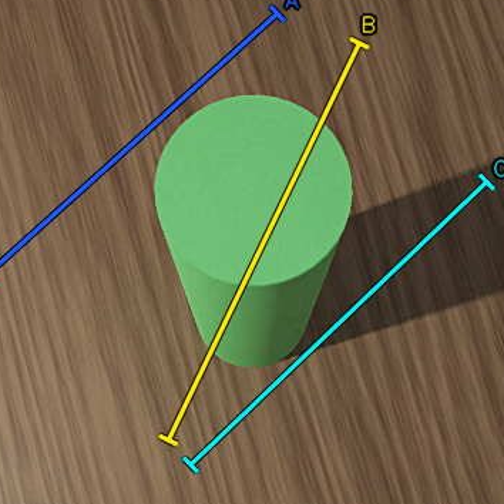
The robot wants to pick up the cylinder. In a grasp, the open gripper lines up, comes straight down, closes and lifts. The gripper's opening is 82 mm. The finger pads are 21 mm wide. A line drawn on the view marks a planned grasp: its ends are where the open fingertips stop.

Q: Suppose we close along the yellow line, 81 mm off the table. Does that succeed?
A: Yes.
